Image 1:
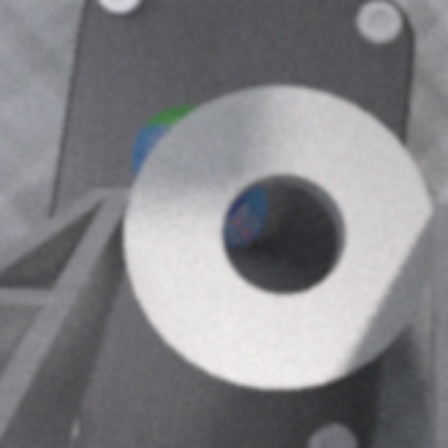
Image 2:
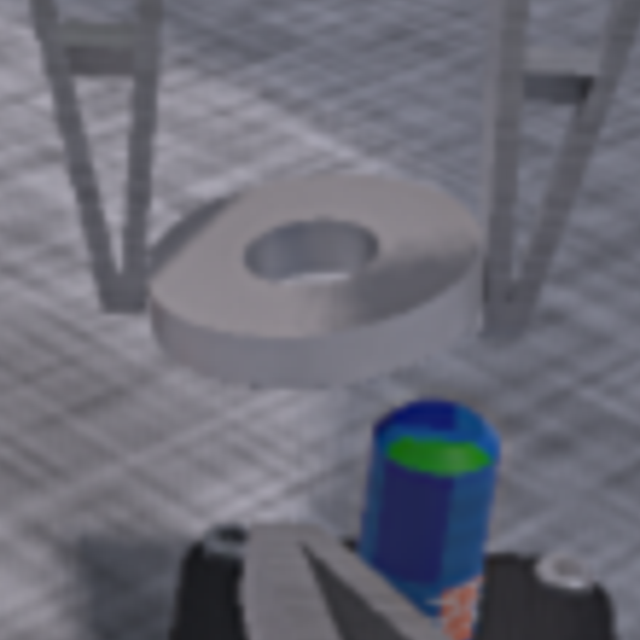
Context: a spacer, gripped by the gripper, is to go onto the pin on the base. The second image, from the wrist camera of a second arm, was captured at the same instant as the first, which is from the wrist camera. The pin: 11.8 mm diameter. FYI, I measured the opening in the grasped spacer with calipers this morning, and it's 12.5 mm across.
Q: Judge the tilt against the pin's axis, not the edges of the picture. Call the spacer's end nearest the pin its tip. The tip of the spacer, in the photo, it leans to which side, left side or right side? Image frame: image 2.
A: right

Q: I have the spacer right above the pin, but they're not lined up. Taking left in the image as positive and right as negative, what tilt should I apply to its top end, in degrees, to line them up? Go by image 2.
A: -10°

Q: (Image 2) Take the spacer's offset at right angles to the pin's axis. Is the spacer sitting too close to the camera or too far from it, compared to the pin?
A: Too far
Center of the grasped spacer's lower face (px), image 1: (278, 241)
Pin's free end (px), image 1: (184, 153)
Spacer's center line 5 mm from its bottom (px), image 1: (283, 235)
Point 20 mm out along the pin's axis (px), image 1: (152, 111)
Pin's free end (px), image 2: (438, 423)
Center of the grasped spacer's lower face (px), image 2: (316, 305)
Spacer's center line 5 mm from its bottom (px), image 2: (311, 257)
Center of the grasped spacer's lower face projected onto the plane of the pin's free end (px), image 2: (310, 359)
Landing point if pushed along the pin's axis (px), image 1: (283, 248)

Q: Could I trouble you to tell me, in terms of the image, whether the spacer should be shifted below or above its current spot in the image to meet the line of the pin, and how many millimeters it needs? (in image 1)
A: Above, 10 mm
